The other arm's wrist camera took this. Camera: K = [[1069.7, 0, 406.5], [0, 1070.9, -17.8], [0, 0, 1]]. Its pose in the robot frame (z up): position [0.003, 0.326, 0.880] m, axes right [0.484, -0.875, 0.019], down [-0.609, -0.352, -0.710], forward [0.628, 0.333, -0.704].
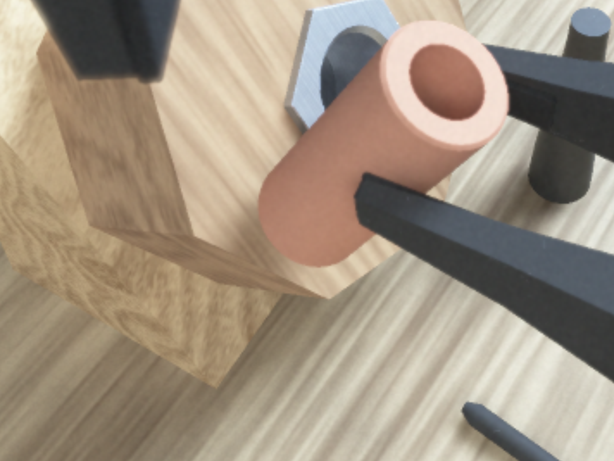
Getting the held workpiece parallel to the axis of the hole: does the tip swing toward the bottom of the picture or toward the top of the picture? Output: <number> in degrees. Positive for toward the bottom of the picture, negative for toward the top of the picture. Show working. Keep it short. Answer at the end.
Tip at [312, 210]
50 mm back along its center line: [395, 131]
If it were straight, that would be at [463, 220]
The difference has a component of 89.5 px toward the top of the picture
At about 4.55 px/mm, that's 89.5 / 4.55 = 19.7 mm
Its rear end leans asin(19.7 / 50) = 23° that way, so its tip points toward the bottom of the picture
Answer: -23
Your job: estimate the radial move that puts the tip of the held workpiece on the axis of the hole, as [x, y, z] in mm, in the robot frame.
[44.8, 1.9, 2.9]
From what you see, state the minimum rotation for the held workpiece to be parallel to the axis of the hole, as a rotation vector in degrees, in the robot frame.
[30, -2, -3]
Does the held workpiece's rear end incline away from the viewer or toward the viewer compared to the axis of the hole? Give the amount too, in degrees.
toward, 20 deg
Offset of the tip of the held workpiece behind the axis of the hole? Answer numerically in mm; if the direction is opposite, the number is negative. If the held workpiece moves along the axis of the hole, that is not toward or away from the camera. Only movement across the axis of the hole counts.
-29.7
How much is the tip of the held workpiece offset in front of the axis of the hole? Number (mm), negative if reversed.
29.7
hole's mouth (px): [362, 84]
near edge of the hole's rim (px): [324, 82]
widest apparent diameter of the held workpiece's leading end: 115 px
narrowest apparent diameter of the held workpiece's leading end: 101 px
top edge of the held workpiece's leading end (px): [304, 156]
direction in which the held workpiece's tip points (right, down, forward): [-0.43, 0.51, 0.74]
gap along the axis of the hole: 11.7 mm
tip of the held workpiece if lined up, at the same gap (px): [392, 83]
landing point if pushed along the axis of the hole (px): [282, 208]
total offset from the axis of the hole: 45.0 mm
